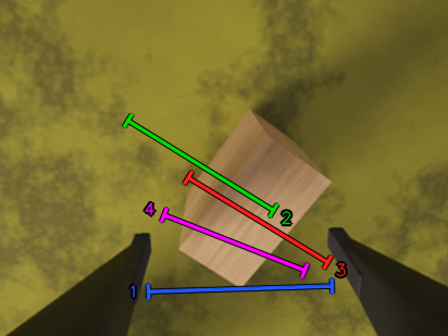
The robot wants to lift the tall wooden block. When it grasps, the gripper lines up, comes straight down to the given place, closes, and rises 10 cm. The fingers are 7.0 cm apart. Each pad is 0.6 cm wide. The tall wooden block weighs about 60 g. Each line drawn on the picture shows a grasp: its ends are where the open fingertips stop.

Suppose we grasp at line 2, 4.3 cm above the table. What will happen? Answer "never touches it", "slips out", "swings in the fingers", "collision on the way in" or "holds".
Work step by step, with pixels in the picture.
Open fingertips: [128, 120] and [273, 210]
Way in: a finger hits the tall wooden block at [288, 221].
Answer: collision on the way in
